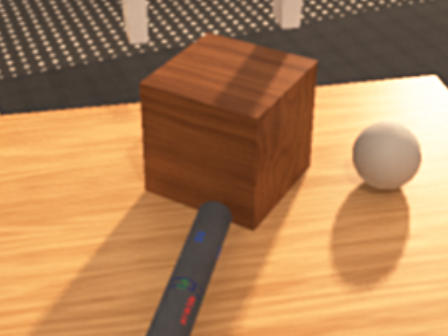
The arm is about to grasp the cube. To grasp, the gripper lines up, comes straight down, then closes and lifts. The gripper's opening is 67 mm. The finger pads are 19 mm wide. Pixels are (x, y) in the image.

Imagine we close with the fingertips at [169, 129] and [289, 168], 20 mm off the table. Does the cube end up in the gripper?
Yes
